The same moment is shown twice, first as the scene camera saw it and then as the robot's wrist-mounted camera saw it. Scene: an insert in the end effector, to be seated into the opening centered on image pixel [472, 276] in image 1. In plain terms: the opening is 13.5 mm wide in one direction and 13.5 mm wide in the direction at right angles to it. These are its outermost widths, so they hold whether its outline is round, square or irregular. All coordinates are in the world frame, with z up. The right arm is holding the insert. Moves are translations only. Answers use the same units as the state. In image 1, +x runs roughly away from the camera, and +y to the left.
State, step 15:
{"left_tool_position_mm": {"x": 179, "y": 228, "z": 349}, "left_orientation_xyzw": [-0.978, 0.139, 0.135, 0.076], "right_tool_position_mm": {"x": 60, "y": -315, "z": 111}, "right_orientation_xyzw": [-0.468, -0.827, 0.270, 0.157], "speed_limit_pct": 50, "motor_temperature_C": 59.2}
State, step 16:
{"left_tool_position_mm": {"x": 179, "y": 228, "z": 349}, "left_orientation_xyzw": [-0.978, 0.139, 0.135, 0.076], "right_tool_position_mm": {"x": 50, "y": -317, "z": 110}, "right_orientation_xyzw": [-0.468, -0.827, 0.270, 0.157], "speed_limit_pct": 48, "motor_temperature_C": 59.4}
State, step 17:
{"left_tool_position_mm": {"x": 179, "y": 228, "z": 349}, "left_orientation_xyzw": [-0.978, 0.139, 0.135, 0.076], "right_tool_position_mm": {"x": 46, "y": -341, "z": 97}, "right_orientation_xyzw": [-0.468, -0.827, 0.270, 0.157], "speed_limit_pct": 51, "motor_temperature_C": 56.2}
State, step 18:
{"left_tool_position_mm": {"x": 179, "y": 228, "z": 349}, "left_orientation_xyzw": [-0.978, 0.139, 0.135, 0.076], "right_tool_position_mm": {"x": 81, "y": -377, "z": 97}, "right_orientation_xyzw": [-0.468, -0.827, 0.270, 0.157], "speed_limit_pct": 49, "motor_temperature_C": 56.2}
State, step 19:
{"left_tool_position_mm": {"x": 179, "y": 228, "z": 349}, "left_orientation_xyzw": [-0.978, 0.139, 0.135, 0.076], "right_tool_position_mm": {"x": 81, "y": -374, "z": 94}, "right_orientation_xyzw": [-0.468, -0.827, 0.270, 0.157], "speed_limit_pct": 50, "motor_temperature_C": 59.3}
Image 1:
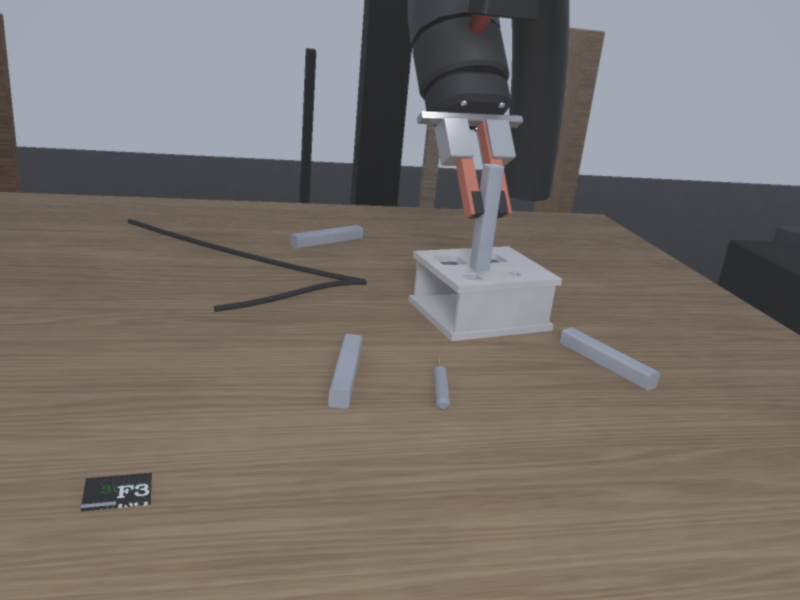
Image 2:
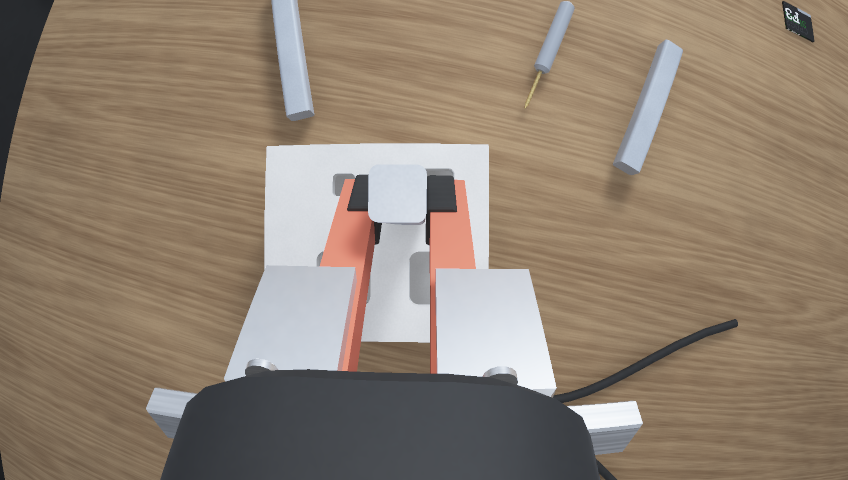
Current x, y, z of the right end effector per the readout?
{"x": 81, "y": -374, "z": 94}

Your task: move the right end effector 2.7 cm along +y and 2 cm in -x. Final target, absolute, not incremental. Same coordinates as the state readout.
{"x": 61, "y": -347, "z": 94}
